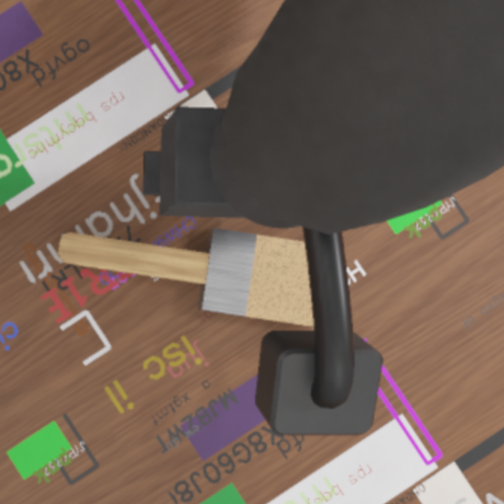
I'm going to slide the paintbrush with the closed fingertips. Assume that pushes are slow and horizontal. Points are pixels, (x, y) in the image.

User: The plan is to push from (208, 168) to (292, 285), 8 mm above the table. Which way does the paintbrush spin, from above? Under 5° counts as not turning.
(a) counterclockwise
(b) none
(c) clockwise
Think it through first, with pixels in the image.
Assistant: In the image, it goes mostly down.
The center of mass is at (215, 270).
The push's line passes right of the center of mass.
Pushing down, right of the center of mass, turns it clockwise.
Answer: c
